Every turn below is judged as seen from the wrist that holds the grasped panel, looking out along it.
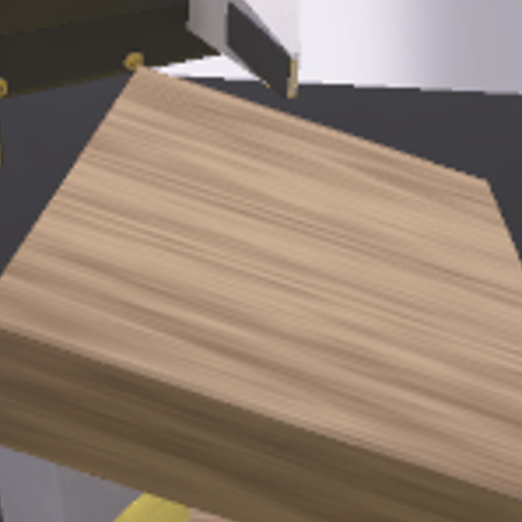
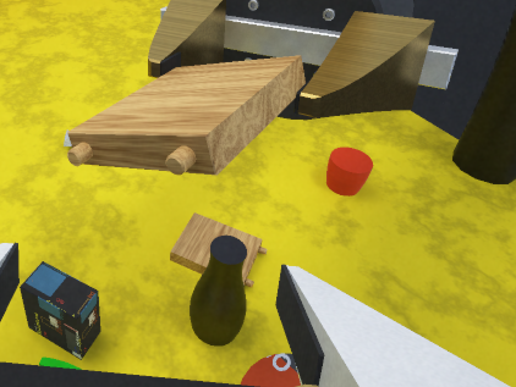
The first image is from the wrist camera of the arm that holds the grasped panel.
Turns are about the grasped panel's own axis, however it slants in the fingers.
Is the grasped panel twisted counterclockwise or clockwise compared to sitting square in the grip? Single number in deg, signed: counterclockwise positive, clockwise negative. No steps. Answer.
-16
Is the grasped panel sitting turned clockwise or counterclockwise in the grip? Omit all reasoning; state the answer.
clockwise
